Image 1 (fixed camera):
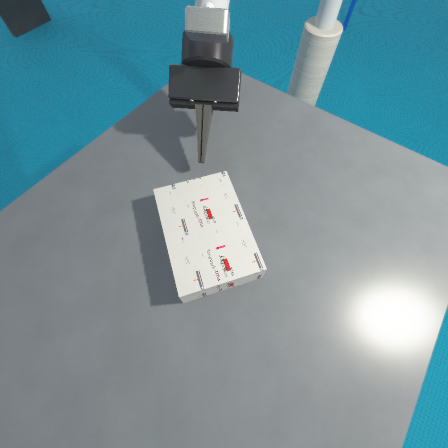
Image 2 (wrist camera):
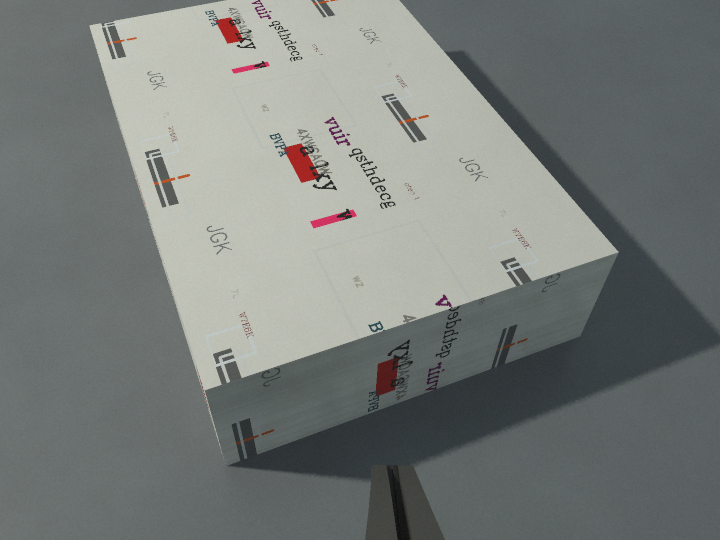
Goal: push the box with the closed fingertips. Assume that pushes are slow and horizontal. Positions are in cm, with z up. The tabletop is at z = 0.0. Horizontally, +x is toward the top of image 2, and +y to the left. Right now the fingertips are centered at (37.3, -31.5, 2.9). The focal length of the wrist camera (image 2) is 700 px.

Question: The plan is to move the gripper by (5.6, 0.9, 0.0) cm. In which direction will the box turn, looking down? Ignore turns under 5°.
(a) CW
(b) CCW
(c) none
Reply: c

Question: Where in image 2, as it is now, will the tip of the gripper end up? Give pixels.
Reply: (350, 285)

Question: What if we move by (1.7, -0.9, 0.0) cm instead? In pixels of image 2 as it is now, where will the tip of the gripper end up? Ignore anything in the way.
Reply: (428, 421)
